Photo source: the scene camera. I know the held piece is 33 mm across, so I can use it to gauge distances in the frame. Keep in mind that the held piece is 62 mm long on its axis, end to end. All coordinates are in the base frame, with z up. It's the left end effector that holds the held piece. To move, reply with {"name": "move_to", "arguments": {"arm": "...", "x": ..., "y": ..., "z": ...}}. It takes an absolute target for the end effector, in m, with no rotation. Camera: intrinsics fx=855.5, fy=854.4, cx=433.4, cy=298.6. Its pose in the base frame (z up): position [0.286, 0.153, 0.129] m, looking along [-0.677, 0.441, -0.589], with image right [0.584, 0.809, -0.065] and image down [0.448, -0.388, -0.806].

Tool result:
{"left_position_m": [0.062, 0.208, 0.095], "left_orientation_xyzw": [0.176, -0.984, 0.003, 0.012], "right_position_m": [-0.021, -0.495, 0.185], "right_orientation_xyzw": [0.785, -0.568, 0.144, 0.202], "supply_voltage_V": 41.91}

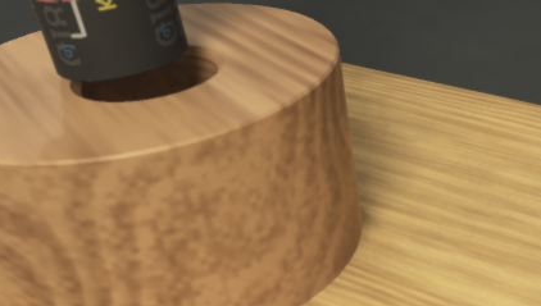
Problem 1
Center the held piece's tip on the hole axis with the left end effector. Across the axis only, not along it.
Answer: {"name": "move_to", "arguments": {"arm": "left", "x": 0.070, "y": 0.211, "z": 0.095}}
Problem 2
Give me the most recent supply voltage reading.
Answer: 41.91 V
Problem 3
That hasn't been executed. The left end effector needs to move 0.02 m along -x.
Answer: {"name": "move_to", "arguments": {"arm": "left", "x": 0.042, "y": 0.208, "z": 0.095}}
